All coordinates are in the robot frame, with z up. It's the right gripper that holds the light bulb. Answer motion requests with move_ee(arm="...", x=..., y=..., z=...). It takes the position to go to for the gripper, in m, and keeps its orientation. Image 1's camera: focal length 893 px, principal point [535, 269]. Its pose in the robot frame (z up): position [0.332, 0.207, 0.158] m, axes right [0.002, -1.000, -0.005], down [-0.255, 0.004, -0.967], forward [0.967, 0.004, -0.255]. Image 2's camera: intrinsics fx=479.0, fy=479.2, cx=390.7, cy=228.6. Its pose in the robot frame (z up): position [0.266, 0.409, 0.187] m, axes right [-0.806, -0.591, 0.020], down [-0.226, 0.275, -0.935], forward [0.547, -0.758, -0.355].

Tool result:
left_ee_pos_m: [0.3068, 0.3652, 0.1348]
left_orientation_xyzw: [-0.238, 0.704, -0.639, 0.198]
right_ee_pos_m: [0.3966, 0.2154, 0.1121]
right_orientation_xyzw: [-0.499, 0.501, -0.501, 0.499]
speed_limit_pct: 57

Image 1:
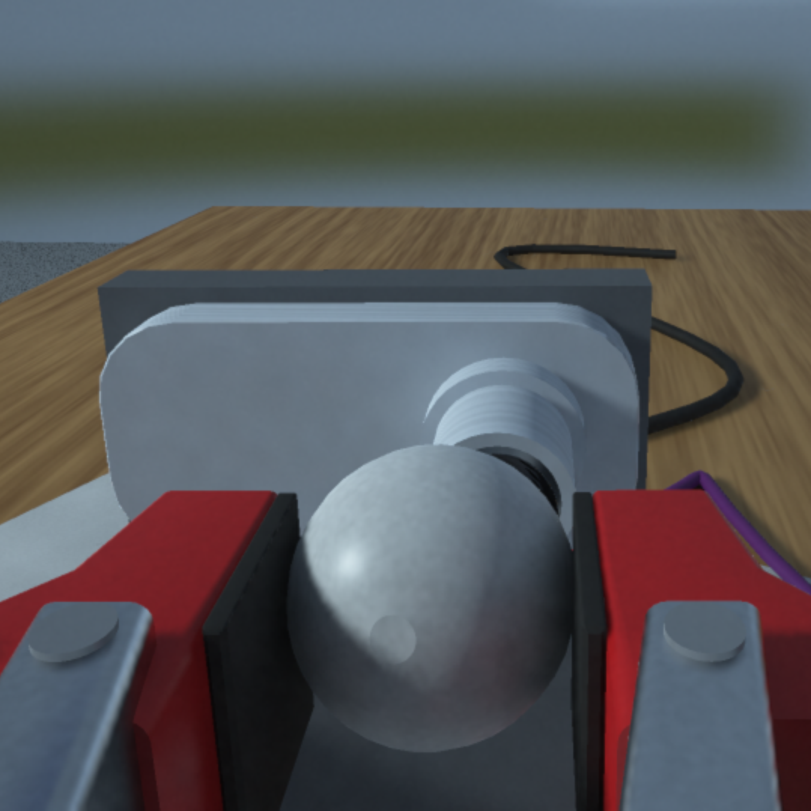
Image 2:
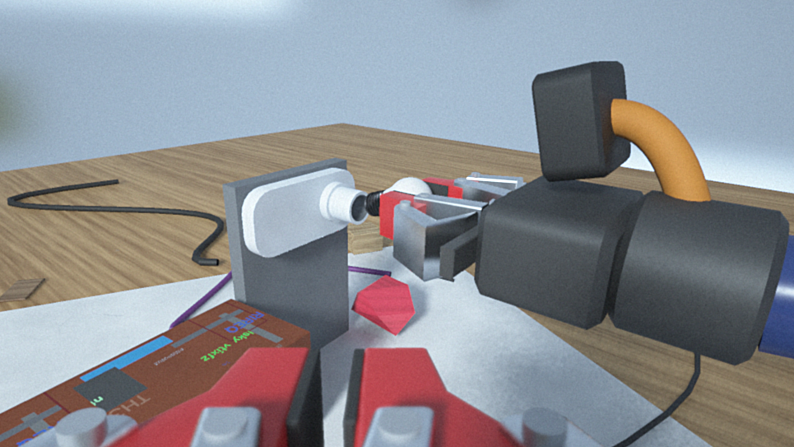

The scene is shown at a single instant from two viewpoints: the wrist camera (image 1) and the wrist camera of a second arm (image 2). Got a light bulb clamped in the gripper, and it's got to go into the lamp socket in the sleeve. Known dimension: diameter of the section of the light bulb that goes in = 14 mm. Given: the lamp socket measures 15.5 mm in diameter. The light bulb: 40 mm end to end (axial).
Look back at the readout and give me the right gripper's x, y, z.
[0.3966, 0.2154, 0.1121]
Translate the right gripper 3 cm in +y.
move_ee(arm="right", x=0.3966, y=0.2454, z=0.1121)
